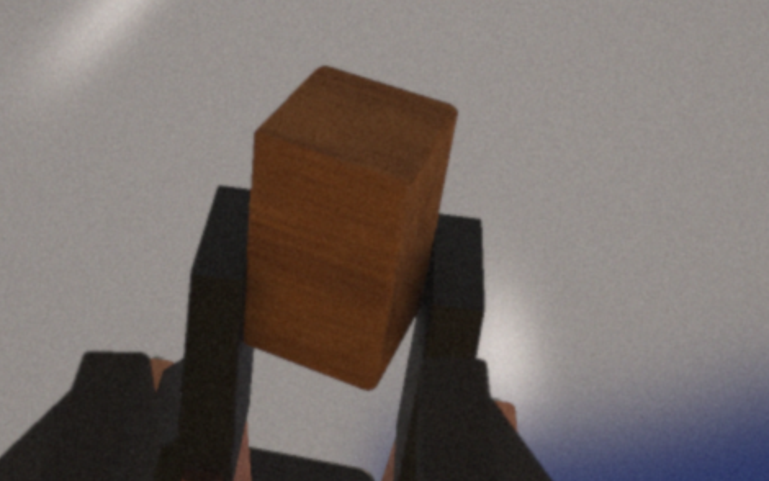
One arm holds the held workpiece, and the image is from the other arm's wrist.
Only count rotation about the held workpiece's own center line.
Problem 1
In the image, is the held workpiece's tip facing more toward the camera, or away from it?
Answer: Toward

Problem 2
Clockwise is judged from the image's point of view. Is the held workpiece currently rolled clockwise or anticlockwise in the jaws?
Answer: Clockwise
